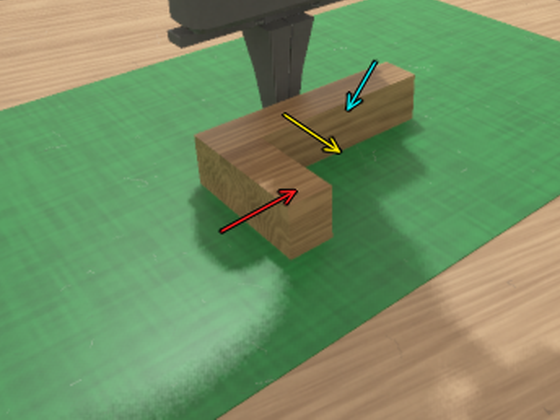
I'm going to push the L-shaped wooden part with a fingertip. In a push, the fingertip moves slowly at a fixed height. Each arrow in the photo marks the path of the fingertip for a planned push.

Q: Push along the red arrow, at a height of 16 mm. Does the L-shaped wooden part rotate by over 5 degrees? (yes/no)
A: yes
